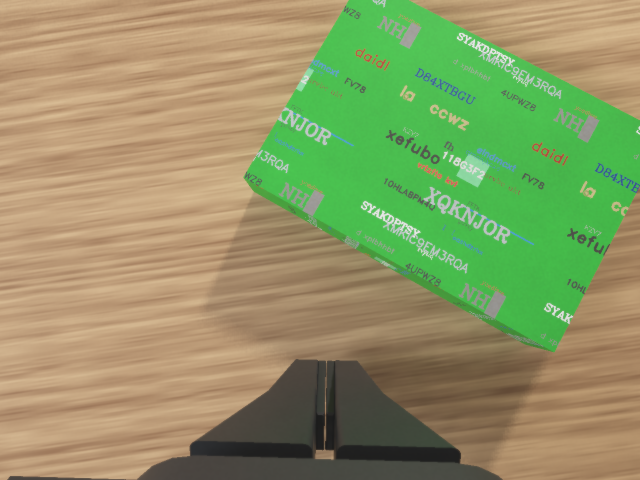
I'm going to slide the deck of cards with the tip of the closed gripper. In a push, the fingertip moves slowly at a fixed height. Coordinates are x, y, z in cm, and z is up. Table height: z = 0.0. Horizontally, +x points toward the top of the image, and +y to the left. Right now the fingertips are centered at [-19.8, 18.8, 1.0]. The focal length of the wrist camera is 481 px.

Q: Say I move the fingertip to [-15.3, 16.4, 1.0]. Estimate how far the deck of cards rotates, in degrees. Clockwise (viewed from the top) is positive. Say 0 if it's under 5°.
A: 0

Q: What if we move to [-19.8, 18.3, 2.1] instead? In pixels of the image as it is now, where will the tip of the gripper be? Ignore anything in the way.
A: [344, 384]
